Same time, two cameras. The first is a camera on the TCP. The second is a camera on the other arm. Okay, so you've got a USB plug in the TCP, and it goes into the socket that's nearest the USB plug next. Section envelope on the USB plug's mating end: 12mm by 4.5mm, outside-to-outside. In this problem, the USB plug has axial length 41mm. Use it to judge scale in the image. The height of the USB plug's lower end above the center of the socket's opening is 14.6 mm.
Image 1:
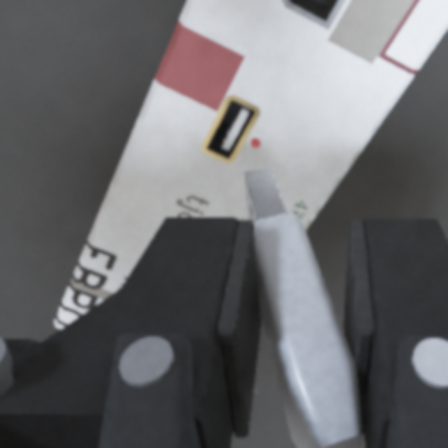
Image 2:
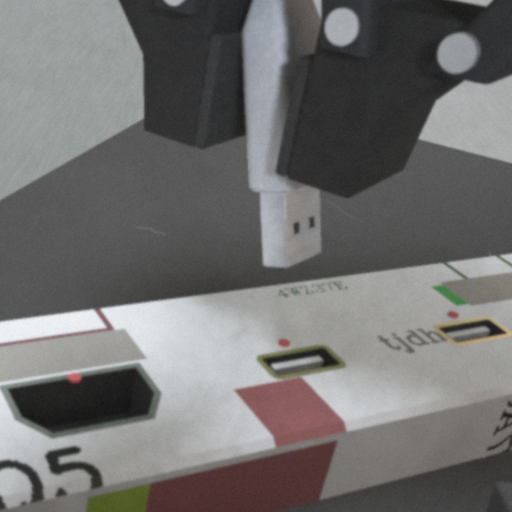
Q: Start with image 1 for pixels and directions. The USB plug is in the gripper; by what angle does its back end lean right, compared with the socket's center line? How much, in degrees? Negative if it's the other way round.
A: 21
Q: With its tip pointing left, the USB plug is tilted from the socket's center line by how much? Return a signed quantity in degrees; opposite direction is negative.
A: 21
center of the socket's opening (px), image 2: (301, 361)
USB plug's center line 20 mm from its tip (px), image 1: (288, 293)
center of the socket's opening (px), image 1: (230, 130)
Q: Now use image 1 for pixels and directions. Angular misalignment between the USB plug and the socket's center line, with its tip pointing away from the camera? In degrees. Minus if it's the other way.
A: 0
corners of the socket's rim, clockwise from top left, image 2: (260, 358), (323, 347), (341, 364), (277, 376)
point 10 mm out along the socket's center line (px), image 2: (315, 309)
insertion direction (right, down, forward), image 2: [-0.12, 0.84, 0.53]
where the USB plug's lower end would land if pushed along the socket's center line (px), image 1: (269, 148)
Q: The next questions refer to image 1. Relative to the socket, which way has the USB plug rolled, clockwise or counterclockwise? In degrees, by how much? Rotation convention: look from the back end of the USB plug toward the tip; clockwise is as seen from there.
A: 28° counterclockwise
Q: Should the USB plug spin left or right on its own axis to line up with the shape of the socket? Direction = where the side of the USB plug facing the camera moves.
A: right
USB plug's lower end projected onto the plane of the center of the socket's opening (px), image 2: (274, 334)
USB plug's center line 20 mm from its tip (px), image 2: (287, 134)
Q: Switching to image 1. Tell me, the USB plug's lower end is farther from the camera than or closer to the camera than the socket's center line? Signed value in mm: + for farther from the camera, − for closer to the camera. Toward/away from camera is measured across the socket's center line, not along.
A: 1.5
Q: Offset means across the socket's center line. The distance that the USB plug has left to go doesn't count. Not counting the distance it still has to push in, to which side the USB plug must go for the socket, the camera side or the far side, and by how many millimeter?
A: To the camera side, 1.5 mm.
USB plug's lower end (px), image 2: (292, 259)
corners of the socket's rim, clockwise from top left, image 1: (231, 98), (256, 110), (229, 160), (205, 149)
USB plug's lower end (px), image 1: (258, 195)
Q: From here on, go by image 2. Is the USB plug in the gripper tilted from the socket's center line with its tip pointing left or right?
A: right
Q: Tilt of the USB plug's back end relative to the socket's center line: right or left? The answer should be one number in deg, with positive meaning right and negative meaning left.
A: -16
